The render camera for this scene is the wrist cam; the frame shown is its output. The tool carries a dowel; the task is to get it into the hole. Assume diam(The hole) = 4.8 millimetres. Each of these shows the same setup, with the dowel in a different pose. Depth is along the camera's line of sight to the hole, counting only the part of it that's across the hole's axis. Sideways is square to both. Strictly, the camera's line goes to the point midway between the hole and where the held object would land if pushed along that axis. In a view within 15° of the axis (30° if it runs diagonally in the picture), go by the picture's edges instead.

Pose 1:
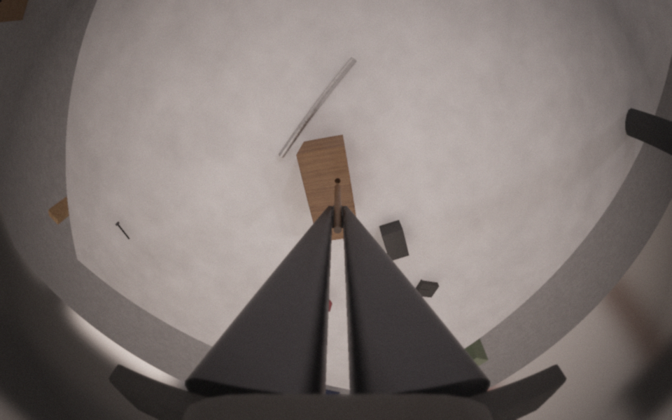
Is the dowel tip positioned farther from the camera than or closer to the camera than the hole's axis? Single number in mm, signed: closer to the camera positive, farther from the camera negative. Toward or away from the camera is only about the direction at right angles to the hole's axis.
0.0
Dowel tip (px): (337, 186)

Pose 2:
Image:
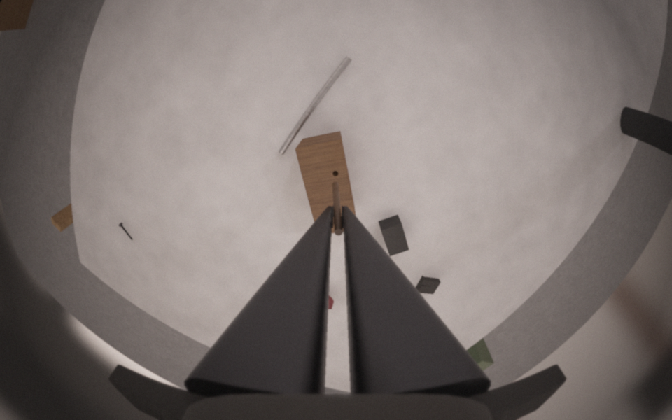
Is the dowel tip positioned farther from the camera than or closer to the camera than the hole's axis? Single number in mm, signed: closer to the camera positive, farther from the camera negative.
-1.8
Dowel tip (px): (335, 184)

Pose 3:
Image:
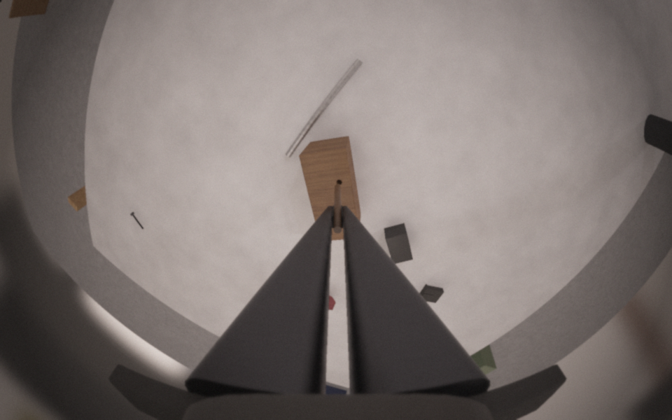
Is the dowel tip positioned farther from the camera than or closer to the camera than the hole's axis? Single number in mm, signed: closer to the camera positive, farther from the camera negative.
1.8
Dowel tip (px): (337, 186)

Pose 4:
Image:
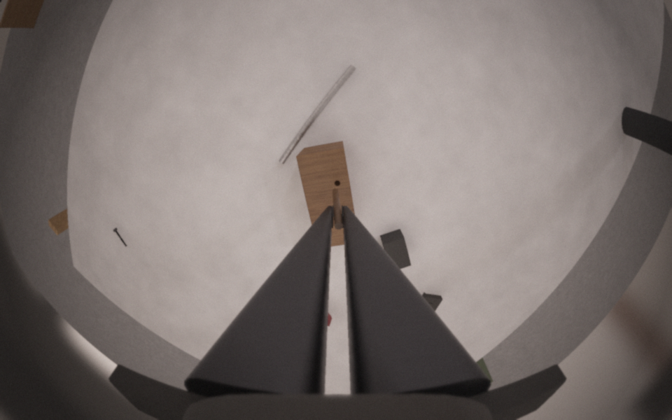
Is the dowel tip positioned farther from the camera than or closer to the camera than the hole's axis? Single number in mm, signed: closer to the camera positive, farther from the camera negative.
-3.5
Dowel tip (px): (335, 191)

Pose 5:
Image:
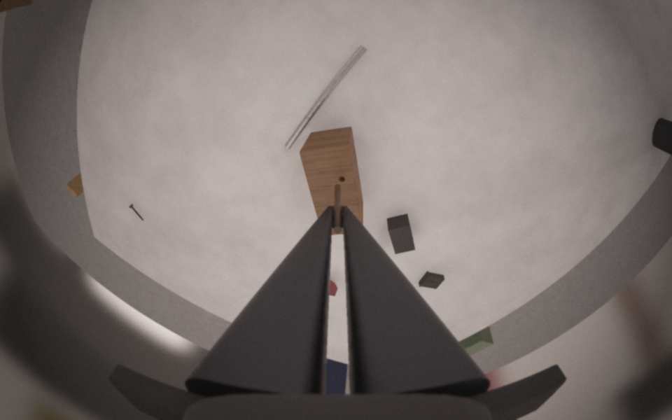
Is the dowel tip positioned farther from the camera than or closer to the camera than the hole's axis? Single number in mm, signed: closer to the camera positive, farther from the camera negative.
-2.8
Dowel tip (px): (337, 186)

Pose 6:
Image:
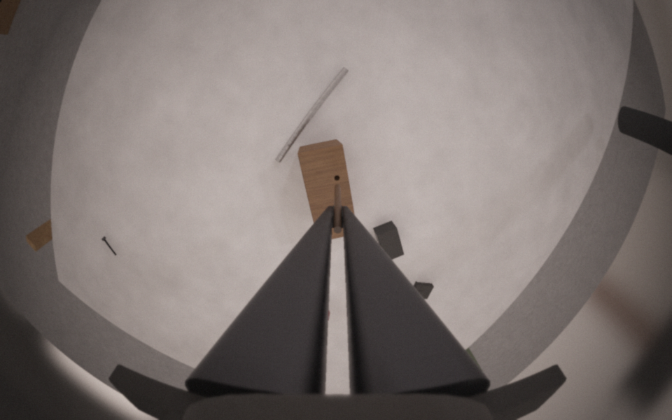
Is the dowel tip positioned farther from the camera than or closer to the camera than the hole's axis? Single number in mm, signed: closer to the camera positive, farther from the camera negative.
-0.2
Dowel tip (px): (337, 186)

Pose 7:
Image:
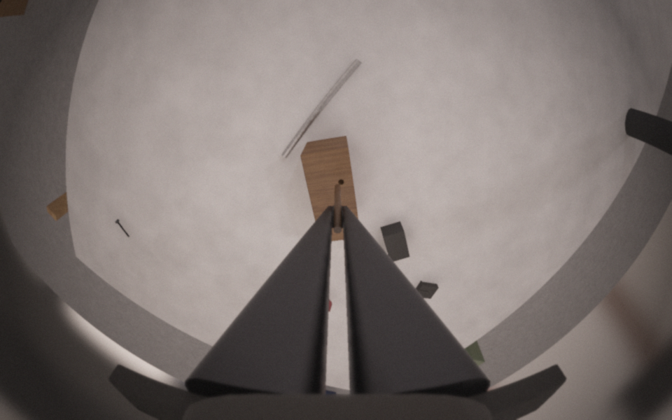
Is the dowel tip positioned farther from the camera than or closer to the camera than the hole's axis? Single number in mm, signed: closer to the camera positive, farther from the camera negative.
1.2
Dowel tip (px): (337, 186)

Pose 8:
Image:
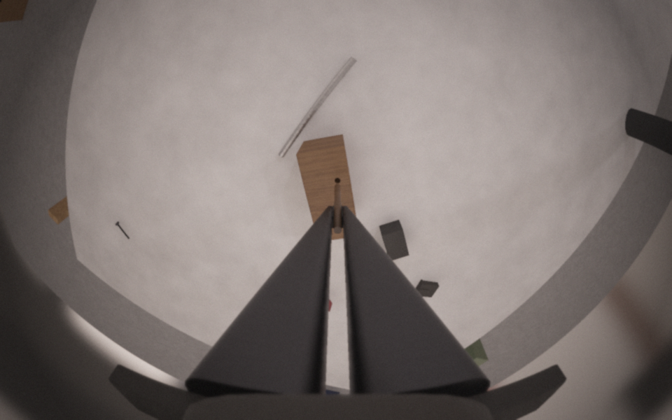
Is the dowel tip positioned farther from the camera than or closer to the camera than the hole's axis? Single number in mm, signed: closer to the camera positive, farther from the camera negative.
0.0
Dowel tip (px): (337, 186)
